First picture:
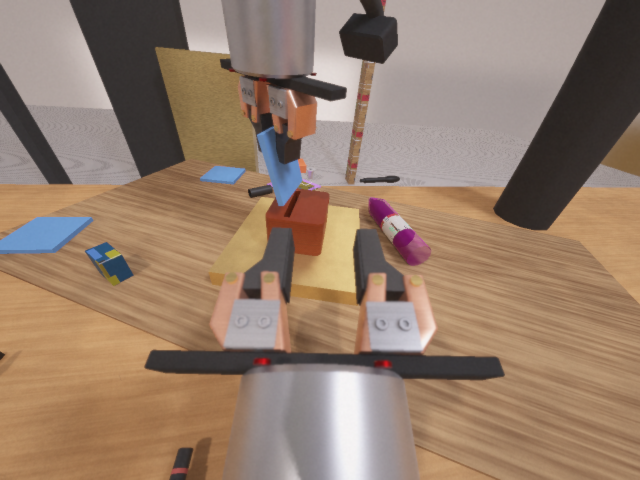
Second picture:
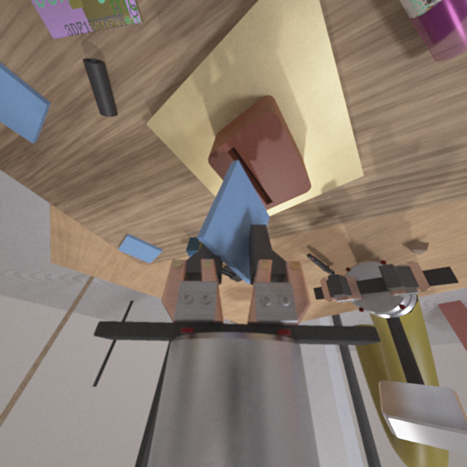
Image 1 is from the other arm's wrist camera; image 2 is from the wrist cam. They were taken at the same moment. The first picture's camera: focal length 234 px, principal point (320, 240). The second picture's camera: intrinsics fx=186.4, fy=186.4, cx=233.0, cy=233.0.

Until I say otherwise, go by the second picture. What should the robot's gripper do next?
Tilt the held plate's rear end 12° to the right and 8° toward the viewer, pivoting on its leading end. Twist it 7° anticlockwise, as seen from its rear end. Shift the held plate 1 mm to the left and 2 mm toward the viewer. Then slide it straight in.
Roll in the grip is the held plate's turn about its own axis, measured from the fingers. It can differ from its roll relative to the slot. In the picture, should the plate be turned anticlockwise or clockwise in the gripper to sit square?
clockwise
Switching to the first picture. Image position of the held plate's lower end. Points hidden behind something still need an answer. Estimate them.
(291, 192)
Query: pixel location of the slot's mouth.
(292, 202)
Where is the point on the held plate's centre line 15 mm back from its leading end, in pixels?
(287, 177)
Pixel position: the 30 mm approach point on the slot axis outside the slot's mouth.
(293, 173)
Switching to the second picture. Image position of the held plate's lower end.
(253, 192)
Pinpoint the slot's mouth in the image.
(252, 179)
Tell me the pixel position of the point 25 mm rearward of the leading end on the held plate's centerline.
(244, 218)
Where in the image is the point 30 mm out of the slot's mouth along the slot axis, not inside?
(251, 205)
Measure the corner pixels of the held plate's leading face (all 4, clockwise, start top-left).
(231, 161), (238, 159), (269, 215), (264, 216)
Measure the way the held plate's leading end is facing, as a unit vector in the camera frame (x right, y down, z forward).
[0.28, -0.81, 0.51]
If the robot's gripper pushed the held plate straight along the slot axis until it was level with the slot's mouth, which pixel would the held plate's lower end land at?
(253, 182)
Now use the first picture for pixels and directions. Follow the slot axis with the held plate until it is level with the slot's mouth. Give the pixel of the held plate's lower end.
(291, 203)
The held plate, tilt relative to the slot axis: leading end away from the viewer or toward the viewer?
Toward
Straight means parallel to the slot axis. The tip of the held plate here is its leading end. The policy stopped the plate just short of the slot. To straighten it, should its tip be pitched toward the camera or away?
Its tip should be pitched away from the camera.
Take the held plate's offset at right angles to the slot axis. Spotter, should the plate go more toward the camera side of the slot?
No
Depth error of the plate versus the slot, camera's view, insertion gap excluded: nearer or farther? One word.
nearer
